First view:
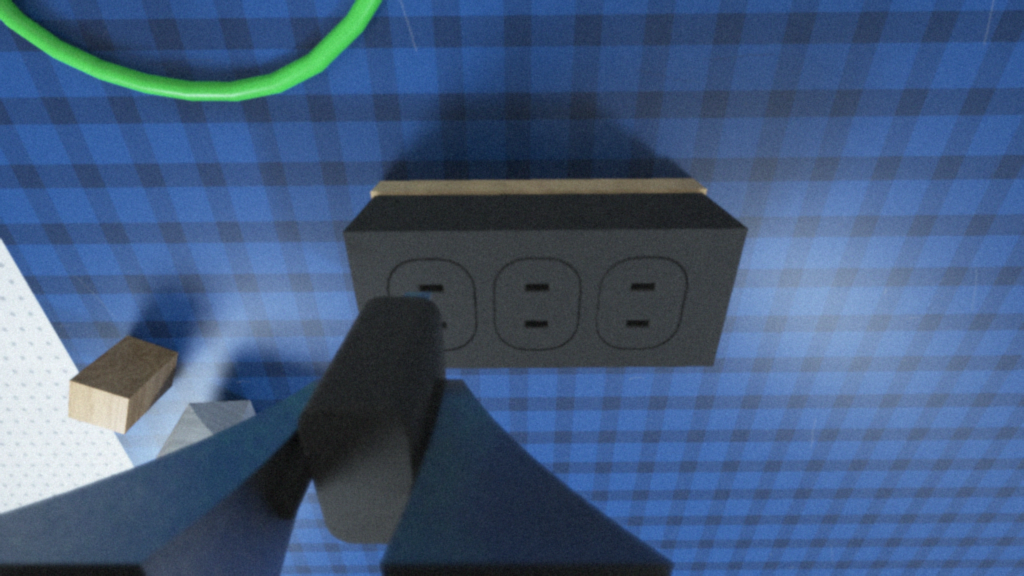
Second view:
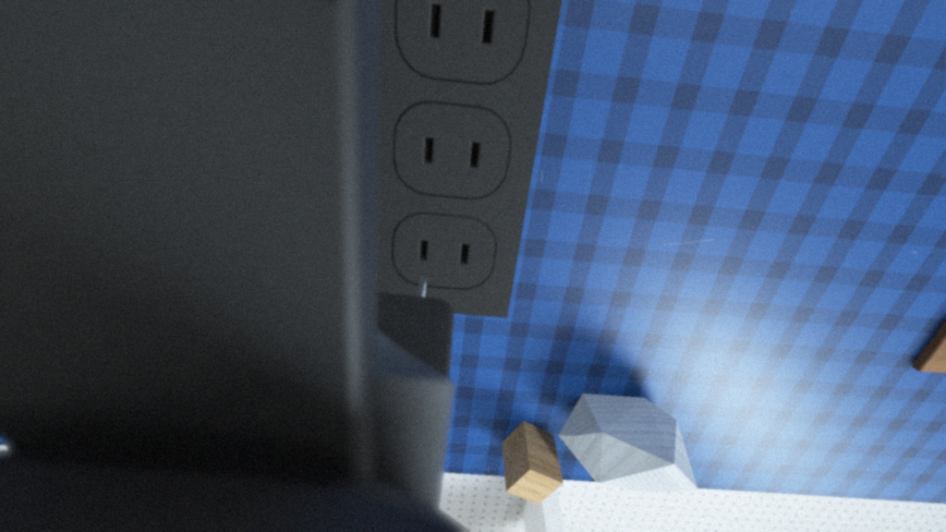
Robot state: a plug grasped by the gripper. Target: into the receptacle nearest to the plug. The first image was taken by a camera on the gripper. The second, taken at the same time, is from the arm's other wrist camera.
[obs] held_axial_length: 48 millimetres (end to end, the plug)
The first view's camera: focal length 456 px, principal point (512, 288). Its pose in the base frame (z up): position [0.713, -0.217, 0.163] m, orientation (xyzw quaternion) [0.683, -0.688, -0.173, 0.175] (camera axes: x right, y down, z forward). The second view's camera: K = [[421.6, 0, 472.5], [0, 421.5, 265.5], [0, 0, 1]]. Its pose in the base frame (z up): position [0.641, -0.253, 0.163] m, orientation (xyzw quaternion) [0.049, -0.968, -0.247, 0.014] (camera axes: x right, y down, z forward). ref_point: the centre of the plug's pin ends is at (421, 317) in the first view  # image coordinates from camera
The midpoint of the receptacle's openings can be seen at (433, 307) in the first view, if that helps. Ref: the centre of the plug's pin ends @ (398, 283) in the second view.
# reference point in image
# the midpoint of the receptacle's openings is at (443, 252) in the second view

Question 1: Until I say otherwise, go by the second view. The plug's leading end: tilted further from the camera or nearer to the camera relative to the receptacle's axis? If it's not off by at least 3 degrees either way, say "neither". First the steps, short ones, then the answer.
Leading end at (398, 283)
10 mm back along its center line: (391, 305)
If it were straight, that would be at (392, 305)
The difference has a component of 0.3 px further from the camera
At about 3.44 px/mm, that's 0.3 / 3.44 = 0.1 mm
Its rear end leans asin(0.1 / 10) = 1° that way, so its leading end points nearer to the camera
So: neither
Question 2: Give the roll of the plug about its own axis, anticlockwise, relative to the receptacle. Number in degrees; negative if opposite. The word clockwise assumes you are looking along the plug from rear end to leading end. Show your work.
Across its leading end, its midline runs from (371, 280) to (425, 286)
Matched to the receptacle, that would run from (371, 280) to (425, 285)
So it's rolled about 1° clockwise
So: -1
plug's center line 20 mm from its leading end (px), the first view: (403, 368)
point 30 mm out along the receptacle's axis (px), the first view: (414, 371)
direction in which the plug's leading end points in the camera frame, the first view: [0.00, -0.47, 0.88]
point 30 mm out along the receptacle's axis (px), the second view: (436, 307)
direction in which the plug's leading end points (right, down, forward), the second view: [0.01, -0.48, 0.87]
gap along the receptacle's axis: 22.4 mm
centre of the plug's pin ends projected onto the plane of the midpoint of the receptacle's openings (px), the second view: (409, 245)
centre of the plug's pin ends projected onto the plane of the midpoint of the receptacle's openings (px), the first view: (434, 275)
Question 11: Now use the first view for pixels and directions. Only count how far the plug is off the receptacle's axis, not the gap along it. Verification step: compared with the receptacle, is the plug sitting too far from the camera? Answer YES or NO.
NO
